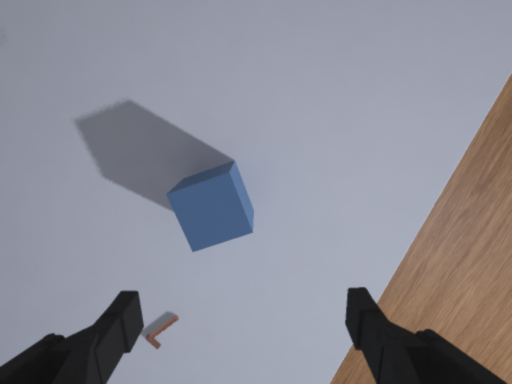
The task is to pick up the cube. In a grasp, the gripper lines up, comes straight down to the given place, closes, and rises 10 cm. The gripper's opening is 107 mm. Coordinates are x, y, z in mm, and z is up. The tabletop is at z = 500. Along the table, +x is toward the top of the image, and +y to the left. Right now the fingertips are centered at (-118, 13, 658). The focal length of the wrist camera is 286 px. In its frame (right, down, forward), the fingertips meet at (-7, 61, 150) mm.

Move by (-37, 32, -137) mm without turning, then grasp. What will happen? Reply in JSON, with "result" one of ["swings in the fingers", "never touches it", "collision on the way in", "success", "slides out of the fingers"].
{"result": "never touches it"}
